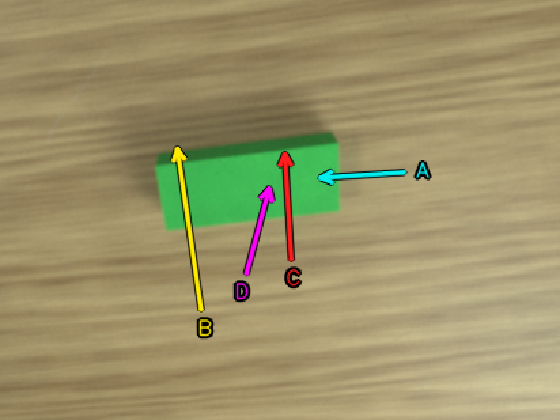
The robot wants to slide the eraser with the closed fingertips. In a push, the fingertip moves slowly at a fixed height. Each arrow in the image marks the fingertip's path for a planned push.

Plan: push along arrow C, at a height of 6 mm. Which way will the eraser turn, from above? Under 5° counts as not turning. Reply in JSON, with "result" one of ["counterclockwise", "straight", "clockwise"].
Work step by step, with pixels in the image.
The push goes from (291, 259) to (284, 154).
In the image, it goes mostly up.
The center of mass is at (247, 182).
The push's line passes right of the center of mass.
Pushing up, right of the center of mass, turns it counterclockwise.
Answer: {"result": "counterclockwise"}
